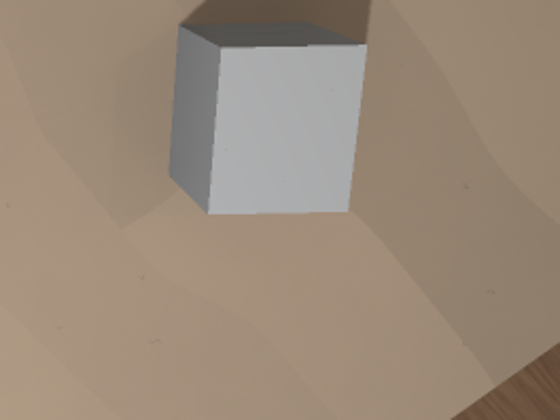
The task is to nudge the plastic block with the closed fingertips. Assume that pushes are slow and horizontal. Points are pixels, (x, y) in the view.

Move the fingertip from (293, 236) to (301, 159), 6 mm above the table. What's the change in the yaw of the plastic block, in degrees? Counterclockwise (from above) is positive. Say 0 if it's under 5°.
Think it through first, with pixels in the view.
In the view, it goes mostly up.
The center of mass is at (260, 114). Projected to the push's height, it's at (243, 104).
The push's line passes right of the center of mass.
Pushing up, right of the center of mass, turns it counterclockwise.
Answer: 14
